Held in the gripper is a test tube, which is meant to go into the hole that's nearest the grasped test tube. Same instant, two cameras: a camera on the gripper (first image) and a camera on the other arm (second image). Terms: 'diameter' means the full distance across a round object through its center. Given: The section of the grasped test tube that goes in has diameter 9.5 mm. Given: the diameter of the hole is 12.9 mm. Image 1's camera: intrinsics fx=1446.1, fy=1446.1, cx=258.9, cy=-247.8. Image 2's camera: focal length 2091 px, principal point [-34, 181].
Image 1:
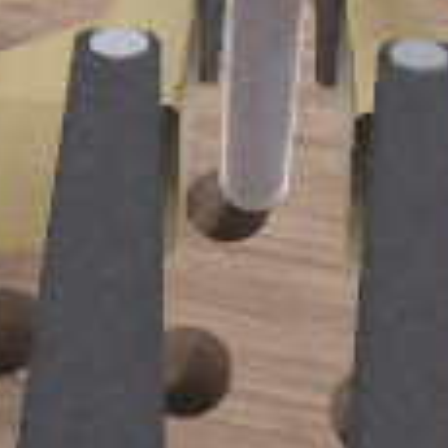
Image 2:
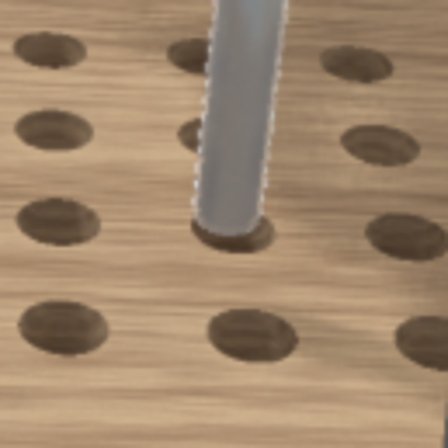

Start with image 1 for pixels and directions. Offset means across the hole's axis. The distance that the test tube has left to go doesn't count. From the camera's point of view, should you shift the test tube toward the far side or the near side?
The far side
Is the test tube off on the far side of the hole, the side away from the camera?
No
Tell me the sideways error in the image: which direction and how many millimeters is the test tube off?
Right, 4 mm
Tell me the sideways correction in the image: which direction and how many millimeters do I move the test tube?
Left, 4 mm
